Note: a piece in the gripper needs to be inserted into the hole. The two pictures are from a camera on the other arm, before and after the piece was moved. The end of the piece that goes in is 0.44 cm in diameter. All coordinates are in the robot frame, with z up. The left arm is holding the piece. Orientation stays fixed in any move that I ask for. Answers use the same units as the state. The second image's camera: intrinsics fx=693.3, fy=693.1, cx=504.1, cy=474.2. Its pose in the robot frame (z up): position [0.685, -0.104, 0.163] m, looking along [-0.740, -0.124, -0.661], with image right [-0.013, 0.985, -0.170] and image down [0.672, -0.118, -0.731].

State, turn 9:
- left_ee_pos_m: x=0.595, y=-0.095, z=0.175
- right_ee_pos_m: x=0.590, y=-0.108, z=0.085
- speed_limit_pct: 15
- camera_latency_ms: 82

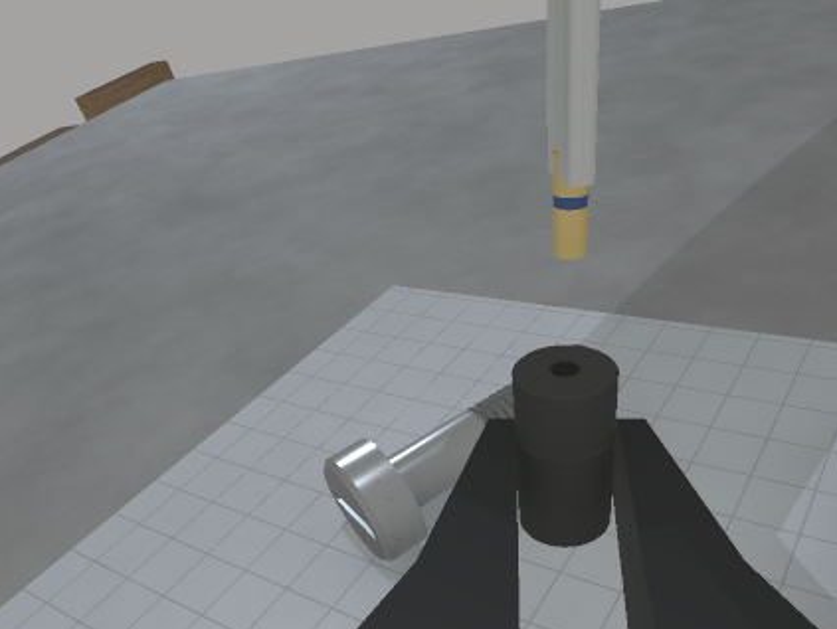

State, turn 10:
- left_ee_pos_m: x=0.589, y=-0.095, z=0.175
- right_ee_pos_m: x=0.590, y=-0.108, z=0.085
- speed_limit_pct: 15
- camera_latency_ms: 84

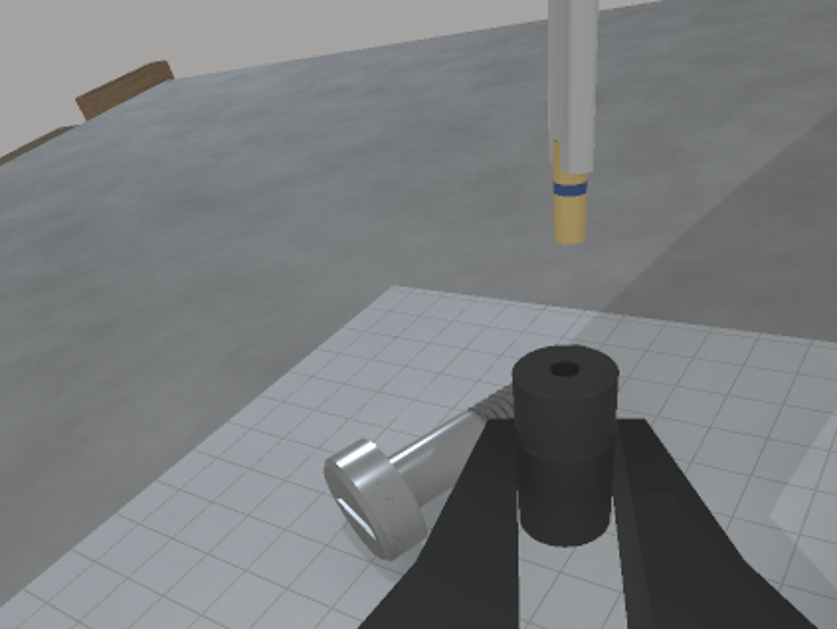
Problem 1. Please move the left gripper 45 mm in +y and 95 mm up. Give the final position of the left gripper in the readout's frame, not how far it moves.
x=0.589, y=-0.050, z=0.270

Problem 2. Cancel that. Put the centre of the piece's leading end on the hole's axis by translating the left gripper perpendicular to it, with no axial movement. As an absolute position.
x=0.587, y=-0.096, z=0.175

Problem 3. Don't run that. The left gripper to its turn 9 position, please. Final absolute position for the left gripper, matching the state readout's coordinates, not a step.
x=0.595, y=-0.095, z=0.175
